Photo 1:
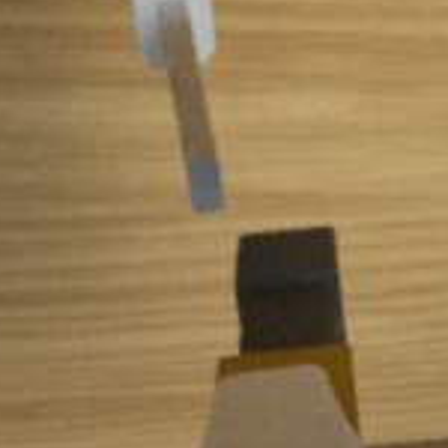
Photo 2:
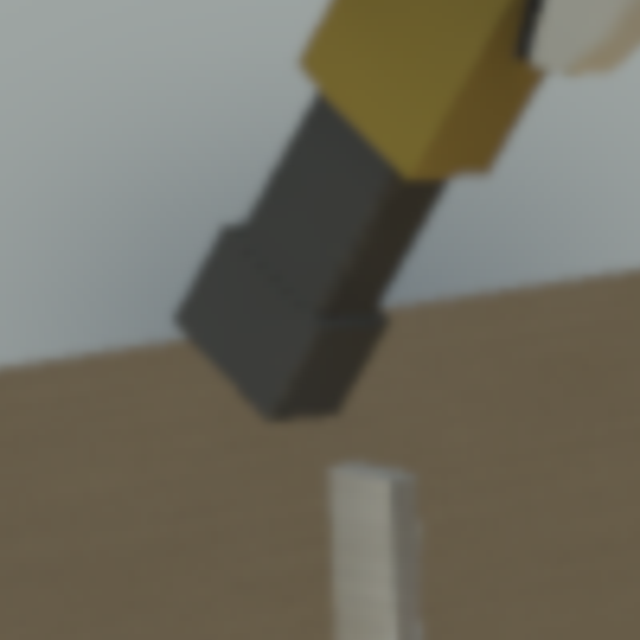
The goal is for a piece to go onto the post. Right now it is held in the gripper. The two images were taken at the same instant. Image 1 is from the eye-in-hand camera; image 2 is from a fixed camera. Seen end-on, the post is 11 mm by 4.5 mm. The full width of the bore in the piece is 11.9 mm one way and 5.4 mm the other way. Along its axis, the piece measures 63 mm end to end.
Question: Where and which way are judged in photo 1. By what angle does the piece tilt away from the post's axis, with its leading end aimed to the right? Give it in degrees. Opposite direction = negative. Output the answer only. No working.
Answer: 6
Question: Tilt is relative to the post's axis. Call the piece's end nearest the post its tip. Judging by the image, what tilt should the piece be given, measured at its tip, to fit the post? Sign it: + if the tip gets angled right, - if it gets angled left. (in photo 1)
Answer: -6°
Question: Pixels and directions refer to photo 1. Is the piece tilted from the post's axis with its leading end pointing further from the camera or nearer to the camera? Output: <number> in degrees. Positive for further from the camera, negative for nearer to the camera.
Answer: 33
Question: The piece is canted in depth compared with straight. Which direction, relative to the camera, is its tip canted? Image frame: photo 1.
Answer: Away from the camera
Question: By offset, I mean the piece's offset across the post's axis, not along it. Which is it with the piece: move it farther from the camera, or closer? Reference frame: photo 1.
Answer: Move it closer to the camera, 10.6 mm.
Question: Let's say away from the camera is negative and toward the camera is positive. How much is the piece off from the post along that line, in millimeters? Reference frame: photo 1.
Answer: -10.6 mm
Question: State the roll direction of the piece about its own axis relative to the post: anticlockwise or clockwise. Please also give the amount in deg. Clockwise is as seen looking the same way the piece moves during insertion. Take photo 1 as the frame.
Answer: 2° anticlockwise
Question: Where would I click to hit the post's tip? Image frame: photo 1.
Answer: x=206, y=187
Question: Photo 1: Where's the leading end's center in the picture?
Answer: x=294, y=295
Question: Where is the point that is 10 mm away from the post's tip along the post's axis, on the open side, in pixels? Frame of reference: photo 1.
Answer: x=217, y=247
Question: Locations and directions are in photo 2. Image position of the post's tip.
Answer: x=372, y=471
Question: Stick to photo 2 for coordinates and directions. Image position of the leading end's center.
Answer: x=254, y=368
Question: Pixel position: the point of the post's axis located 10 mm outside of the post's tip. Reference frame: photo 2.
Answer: x=369, y=390
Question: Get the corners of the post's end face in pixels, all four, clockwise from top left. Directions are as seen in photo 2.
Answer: x=327, y=469, x=352, y=462, x=418, y=474, x=392, y=481
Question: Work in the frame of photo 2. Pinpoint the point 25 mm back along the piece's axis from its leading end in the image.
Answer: x=347, y=201
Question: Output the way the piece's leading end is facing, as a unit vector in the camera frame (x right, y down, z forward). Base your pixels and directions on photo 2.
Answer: [-0.46, 0.71, 0.54]
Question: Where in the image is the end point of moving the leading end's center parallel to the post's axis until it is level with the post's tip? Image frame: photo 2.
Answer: x=258, y=474
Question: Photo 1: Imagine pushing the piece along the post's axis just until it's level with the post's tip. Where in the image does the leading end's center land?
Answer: x=277, y=220
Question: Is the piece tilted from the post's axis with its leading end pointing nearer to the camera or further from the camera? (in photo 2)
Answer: further
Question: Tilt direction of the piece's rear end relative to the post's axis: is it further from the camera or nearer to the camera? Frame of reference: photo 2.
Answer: nearer
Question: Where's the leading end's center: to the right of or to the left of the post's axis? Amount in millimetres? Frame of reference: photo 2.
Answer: 13.8 mm left
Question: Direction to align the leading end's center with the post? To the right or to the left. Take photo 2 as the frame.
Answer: right
